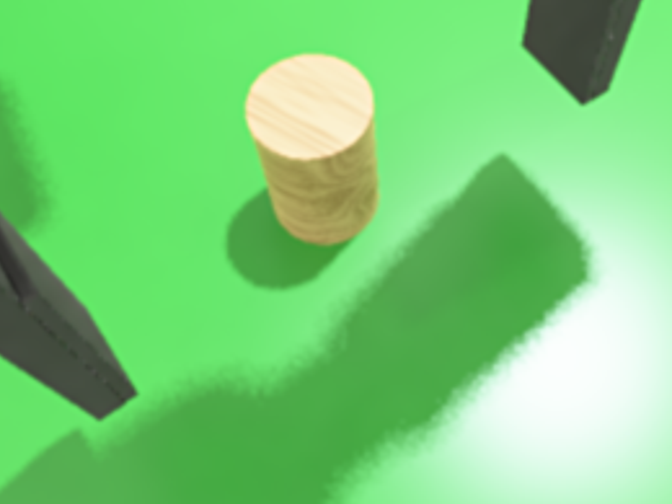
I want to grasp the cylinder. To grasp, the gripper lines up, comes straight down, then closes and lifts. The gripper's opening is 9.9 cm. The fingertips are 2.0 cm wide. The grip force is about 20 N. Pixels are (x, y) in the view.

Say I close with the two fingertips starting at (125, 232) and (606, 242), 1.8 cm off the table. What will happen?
A finger catches its edge, and pushes it aside.
